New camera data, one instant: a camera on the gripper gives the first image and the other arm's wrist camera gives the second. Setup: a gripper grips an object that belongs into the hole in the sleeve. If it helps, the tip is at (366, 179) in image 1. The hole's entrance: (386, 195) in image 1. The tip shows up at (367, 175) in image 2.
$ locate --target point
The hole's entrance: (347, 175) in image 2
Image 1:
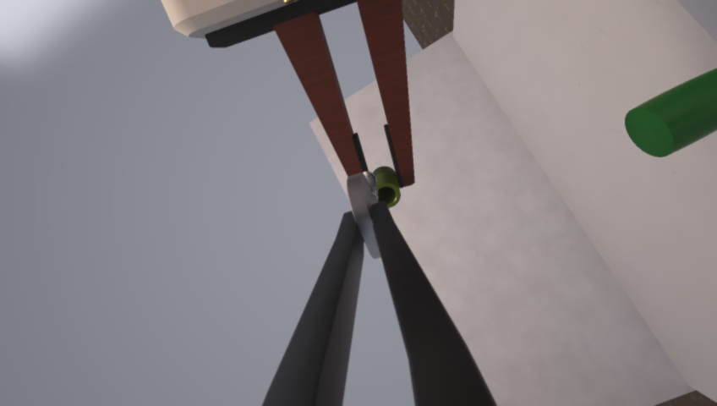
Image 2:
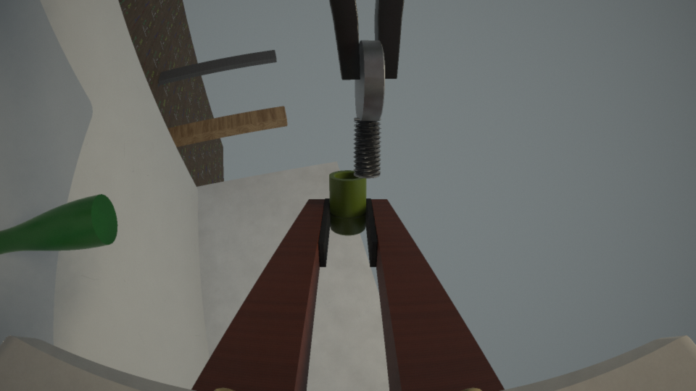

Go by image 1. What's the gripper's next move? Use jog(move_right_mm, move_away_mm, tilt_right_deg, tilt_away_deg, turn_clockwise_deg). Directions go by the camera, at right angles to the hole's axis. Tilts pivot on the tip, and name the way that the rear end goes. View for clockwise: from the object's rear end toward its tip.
jog(9.5, 12.4, -1, -3, 0)
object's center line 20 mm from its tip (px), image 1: (367, 199)
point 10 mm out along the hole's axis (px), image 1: (387, 204)
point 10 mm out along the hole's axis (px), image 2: (347, 151)
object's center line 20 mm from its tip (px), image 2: (367, 120)
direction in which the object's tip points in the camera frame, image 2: [0.00, 0.96, 0.29]
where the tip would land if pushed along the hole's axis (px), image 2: (366, 185)
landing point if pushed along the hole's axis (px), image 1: (366, 176)
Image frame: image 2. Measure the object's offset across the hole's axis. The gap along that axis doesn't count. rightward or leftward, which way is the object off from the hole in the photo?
rightward
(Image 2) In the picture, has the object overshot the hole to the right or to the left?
It has overshot to the right.
